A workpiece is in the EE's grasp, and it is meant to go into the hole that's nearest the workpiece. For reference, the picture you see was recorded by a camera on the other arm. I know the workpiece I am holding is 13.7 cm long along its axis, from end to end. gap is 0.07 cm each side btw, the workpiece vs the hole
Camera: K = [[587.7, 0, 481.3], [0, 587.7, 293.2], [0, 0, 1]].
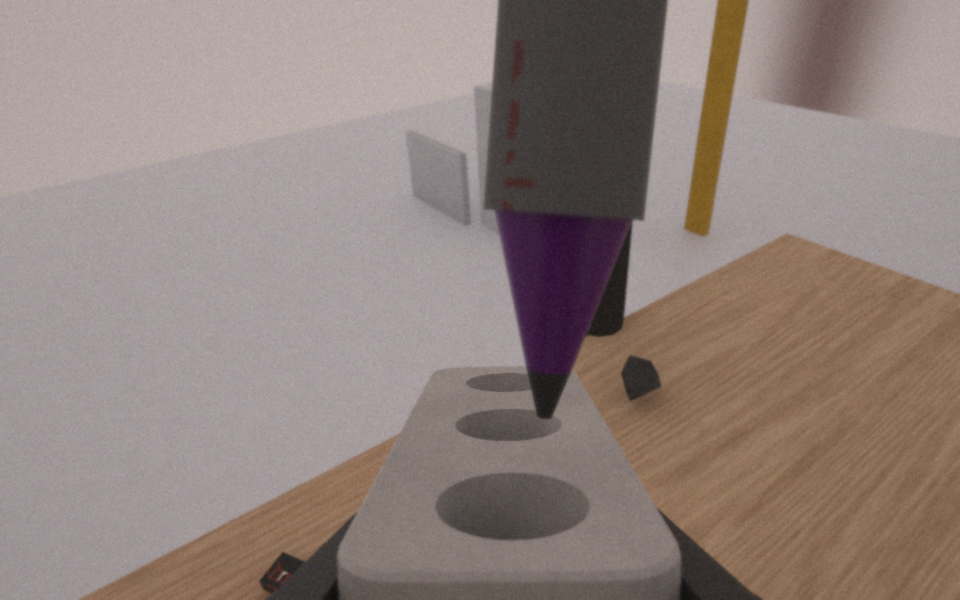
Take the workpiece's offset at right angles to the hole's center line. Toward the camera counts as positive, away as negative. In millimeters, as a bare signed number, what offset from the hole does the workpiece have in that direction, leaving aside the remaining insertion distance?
2.7

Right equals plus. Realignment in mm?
-4.2 mm

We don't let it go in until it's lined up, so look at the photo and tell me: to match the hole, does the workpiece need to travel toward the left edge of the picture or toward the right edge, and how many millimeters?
Toward the left edge, 4.2 mm

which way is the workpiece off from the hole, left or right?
right

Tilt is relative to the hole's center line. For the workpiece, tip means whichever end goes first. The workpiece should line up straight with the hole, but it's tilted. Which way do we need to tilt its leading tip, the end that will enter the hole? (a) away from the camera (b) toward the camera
b

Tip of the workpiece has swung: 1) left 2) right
1

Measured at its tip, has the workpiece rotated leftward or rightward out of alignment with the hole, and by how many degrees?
Leftward, 5.7°
